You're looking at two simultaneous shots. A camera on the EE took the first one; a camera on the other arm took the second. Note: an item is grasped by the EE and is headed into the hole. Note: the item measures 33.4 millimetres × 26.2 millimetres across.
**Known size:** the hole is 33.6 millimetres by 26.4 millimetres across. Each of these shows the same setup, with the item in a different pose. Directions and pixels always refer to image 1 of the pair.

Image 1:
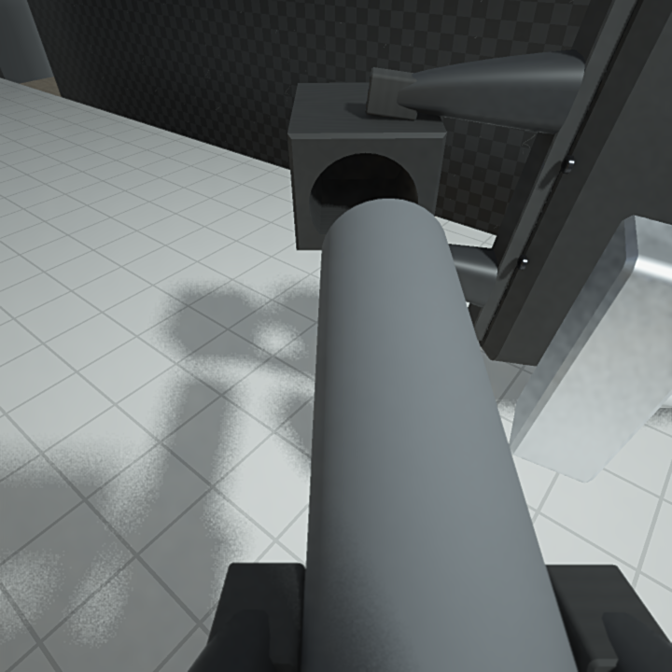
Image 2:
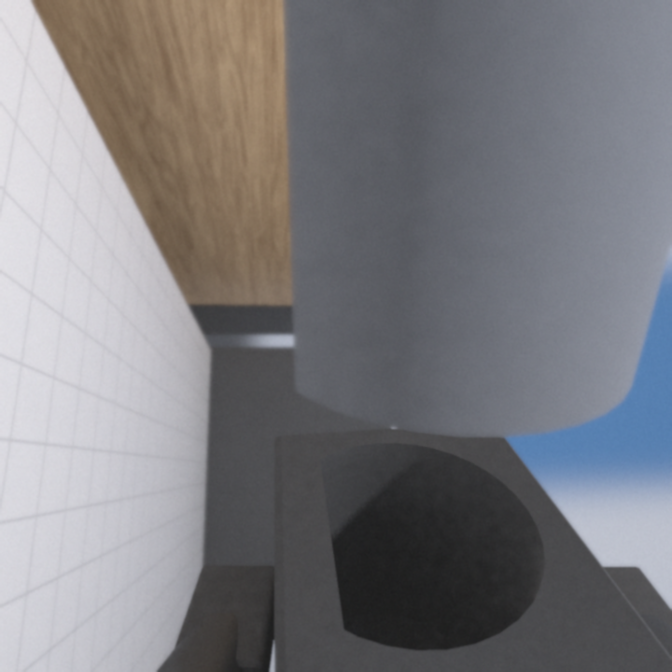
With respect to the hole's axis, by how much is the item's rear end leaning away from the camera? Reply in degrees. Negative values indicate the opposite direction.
0

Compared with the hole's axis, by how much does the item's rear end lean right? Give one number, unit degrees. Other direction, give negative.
0

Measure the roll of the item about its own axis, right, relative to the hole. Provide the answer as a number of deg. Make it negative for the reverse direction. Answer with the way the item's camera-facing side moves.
22

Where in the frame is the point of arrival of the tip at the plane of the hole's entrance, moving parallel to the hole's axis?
[377, 205]

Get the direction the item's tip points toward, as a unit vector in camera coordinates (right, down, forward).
[0.01, -0.69, 0.73]

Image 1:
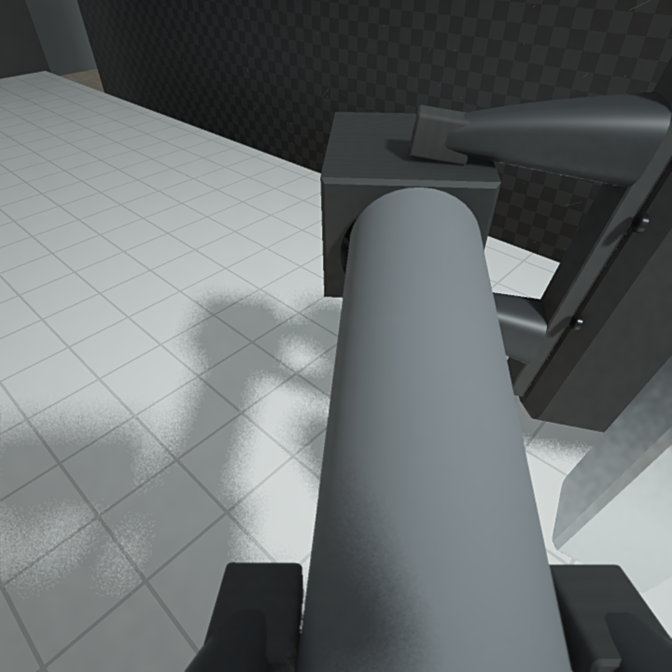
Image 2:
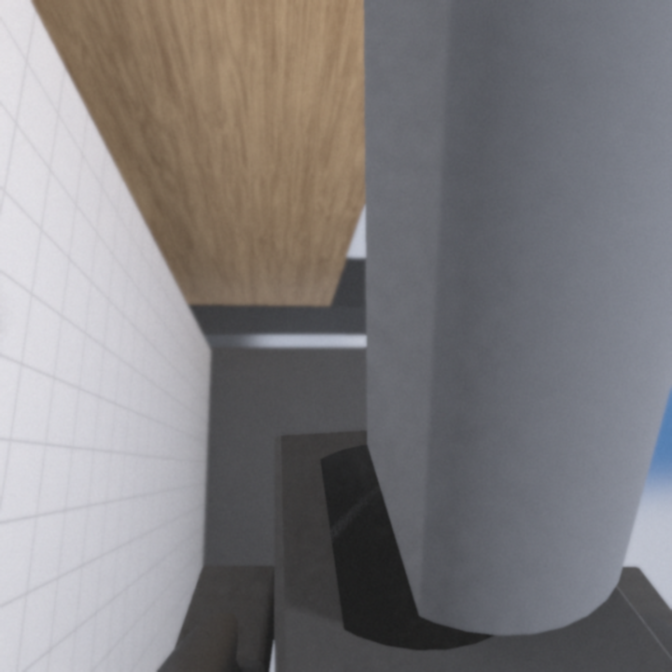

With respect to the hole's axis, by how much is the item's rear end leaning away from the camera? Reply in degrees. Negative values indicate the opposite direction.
2

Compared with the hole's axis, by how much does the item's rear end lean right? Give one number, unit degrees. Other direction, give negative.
-1

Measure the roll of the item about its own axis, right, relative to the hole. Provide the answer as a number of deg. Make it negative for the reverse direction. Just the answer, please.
0

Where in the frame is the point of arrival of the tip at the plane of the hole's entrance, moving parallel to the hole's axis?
[413, 236]

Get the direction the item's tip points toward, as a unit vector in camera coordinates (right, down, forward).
[0.10, -0.71, 0.69]

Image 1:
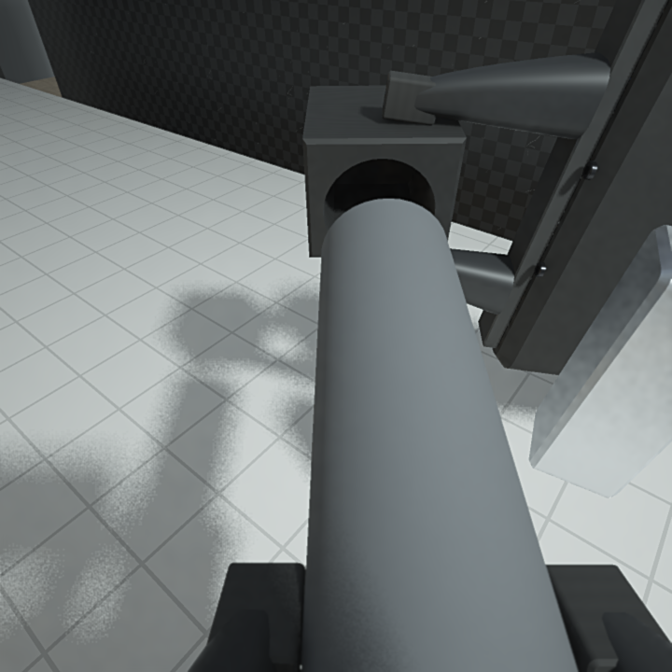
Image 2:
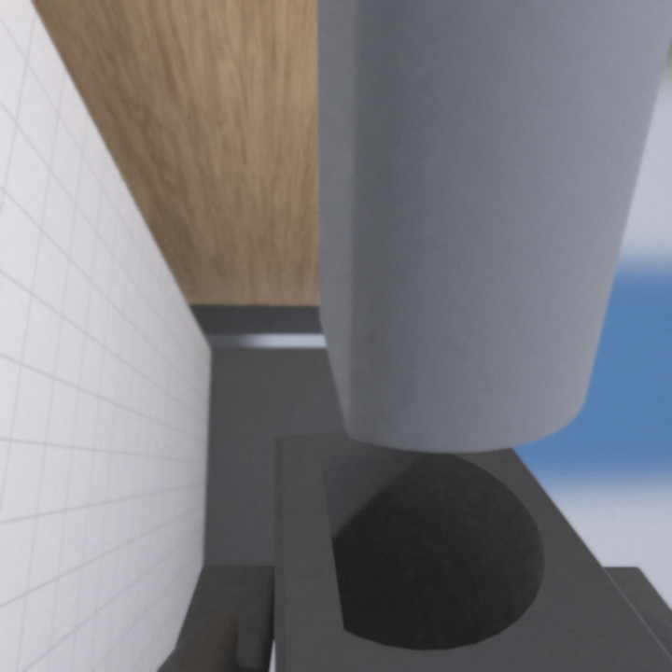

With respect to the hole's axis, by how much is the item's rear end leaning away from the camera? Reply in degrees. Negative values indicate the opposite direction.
0

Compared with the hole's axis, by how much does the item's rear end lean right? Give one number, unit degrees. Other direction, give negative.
0

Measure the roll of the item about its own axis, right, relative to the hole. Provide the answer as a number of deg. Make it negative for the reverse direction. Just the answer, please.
0

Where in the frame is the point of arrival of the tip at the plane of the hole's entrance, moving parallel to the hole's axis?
[378, 213]

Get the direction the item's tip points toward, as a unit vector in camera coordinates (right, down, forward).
[0.01, -0.69, 0.73]

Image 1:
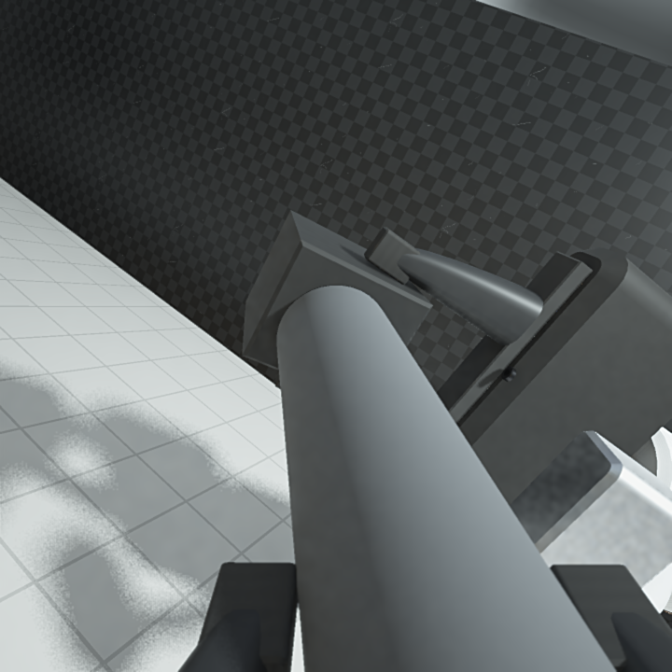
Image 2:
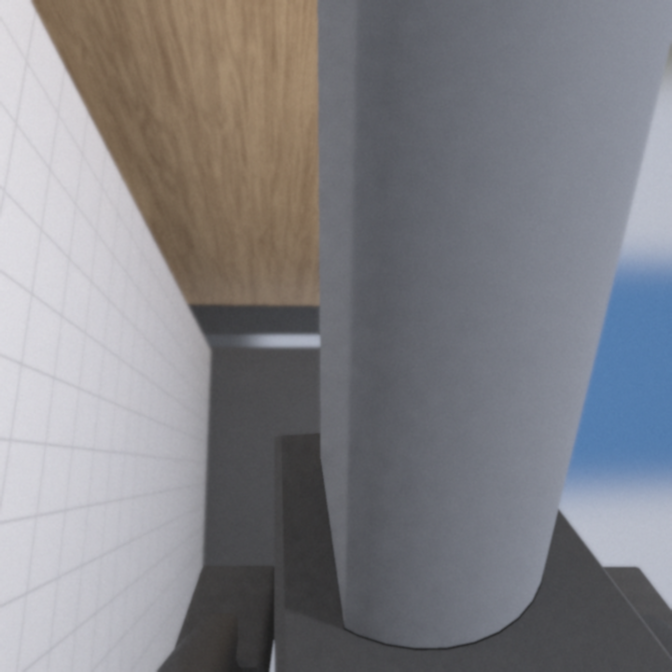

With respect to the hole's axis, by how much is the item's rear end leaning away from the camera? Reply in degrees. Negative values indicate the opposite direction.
0

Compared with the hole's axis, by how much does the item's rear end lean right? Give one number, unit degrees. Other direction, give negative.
0

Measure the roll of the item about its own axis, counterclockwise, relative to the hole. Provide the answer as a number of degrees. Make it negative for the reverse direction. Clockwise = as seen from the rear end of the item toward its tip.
0

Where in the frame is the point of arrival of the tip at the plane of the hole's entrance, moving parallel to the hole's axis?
[333, 338]

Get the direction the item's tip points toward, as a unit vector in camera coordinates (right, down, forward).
[-0.14, -0.41, 0.90]

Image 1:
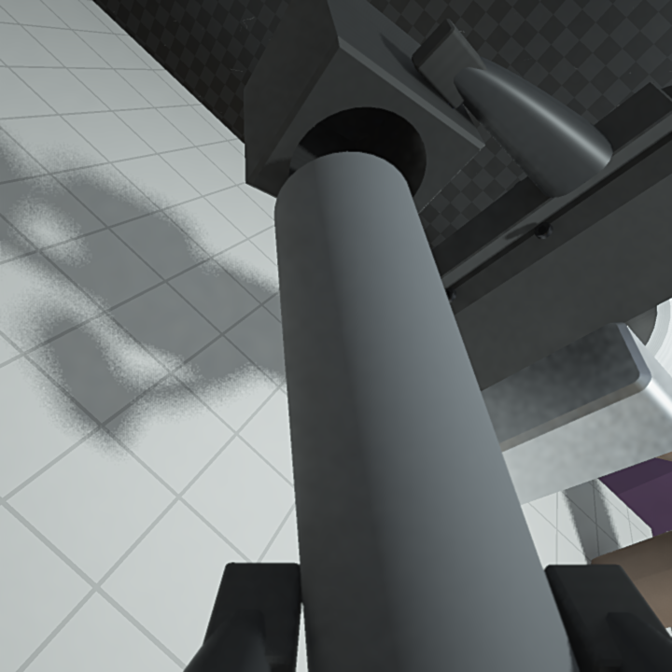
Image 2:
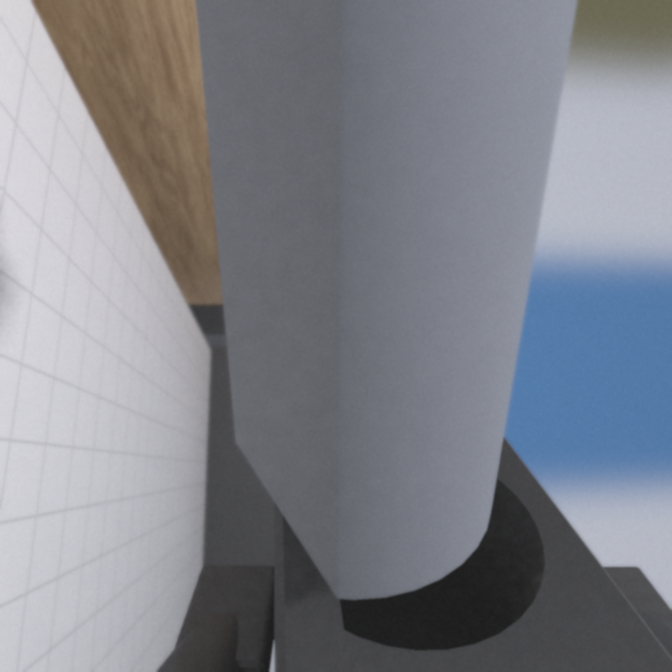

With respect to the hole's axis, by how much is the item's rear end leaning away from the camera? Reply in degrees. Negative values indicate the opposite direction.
0

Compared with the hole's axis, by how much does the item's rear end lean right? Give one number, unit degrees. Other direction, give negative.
0

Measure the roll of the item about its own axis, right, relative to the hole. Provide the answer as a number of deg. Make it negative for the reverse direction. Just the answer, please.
-23

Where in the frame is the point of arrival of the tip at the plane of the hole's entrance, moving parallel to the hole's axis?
[339, 195]

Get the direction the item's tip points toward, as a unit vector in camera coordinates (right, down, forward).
[-0.12, -0.79, 0.59]
